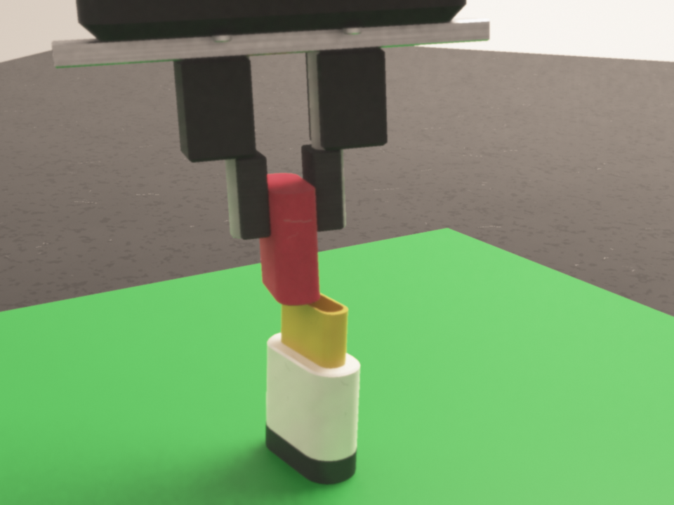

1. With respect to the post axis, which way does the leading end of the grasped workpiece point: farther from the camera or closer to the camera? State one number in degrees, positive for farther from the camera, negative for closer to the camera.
-3
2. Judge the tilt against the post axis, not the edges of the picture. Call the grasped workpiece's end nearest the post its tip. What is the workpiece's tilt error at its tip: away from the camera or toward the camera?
The tip is off by 3° toward the camera.
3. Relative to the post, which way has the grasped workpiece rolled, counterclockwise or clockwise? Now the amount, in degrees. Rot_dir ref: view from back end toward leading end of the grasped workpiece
Clockwise, 20°
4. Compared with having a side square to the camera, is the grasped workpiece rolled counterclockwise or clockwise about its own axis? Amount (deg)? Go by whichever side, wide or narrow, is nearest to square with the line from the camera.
Counterclockwise, 13°
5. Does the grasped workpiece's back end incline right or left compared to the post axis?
Left
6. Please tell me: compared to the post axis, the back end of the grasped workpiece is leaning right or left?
Left
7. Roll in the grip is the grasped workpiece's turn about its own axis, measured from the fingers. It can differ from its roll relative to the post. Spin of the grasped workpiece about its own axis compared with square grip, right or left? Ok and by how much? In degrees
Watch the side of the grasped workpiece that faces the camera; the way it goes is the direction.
0°
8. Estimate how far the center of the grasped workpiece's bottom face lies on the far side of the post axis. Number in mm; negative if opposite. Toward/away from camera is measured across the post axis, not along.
3
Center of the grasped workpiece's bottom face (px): (290, 290)
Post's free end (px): (314, 298)
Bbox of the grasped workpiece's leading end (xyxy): [262, 275, 320, 306]
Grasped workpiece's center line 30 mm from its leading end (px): (284, 187)
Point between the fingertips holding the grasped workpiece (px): (288, 229)
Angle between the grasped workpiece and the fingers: 0°
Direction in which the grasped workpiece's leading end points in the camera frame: [0.04, 0.96, 0.27]
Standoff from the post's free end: 1 mm
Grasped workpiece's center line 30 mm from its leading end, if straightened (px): (292, 188)
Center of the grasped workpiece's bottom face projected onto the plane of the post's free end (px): (290, 294)
